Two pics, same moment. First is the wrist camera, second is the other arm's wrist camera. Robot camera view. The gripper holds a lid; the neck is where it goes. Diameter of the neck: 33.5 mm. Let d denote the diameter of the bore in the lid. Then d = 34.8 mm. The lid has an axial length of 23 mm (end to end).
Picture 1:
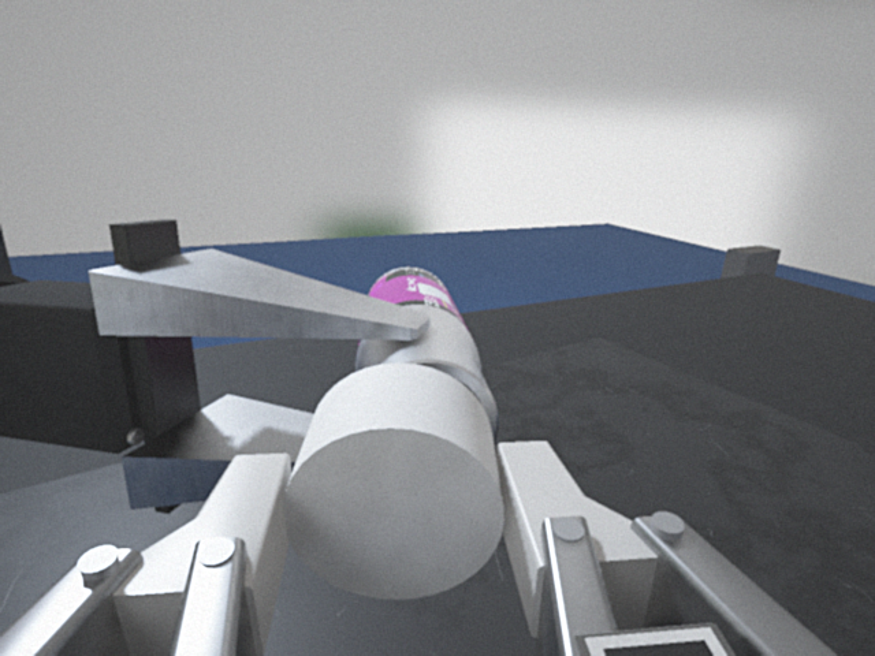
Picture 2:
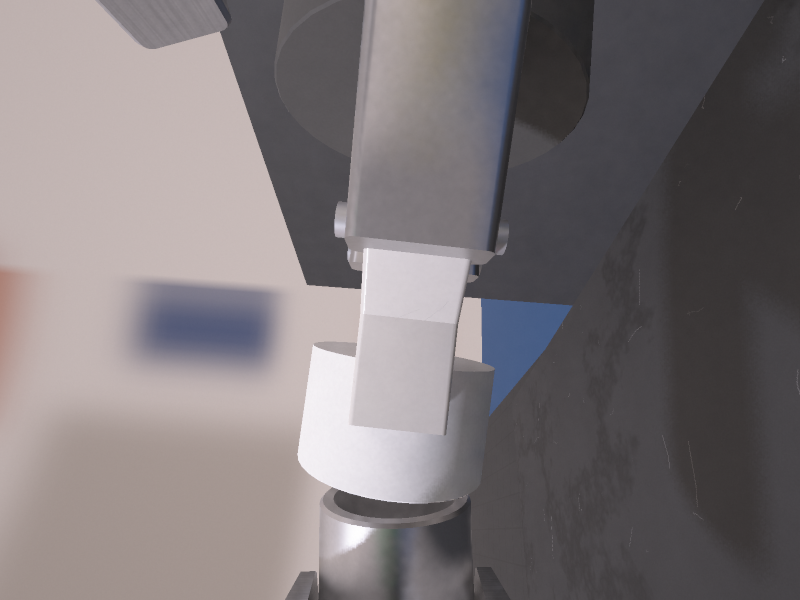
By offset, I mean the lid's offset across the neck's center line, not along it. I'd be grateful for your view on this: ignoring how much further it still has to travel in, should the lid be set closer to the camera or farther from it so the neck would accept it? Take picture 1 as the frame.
farther

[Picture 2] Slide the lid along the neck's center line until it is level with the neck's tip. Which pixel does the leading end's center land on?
(390, 504)

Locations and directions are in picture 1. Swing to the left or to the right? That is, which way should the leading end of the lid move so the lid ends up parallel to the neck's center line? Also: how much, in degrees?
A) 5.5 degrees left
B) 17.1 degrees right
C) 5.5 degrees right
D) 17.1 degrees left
A

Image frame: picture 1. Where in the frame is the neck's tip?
(427, 428)

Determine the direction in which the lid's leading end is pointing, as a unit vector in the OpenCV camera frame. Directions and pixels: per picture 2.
[-0.13, 0.99, -0.04]

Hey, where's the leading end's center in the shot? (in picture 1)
(401, 443)

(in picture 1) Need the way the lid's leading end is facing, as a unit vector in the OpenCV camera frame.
[-0.02, -0.41, 0.91]

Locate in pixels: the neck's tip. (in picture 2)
(395, 494)

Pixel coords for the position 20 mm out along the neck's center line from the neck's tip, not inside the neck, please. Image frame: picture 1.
(434, 473)

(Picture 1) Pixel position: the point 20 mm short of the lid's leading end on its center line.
(395, 509)

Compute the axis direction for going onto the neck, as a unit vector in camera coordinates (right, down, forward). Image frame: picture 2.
[0.02, 0.99, -0.12]

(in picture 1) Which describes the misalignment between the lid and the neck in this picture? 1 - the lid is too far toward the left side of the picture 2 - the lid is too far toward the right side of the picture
1

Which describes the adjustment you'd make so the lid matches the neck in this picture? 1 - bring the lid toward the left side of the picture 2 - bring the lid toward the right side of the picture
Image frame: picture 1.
2

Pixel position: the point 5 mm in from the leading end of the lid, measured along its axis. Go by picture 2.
(392, 438)

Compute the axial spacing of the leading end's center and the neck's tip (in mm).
8.6 mm

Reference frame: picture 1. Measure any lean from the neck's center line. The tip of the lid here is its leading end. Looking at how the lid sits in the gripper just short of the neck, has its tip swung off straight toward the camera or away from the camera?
Its tip has swung 8.0° toward the camera.

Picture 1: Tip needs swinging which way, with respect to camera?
Away from the camera.

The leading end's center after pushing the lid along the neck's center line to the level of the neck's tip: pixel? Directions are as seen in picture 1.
(400, 425)

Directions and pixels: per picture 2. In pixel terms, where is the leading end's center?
(389, 461)

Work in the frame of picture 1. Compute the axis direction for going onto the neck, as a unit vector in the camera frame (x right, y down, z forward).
[-0.10, -0.27, 0.96]

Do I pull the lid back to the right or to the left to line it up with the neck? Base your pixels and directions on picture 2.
right

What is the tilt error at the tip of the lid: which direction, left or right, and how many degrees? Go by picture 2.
Left, 8.4°

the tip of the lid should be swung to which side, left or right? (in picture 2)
right
